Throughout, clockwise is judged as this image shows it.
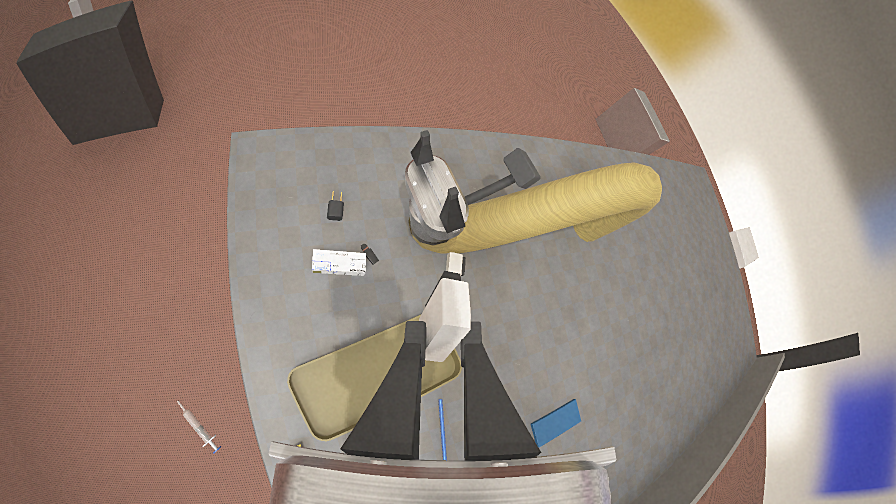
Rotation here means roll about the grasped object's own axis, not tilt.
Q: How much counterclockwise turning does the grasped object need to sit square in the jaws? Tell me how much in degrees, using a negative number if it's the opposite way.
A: +20
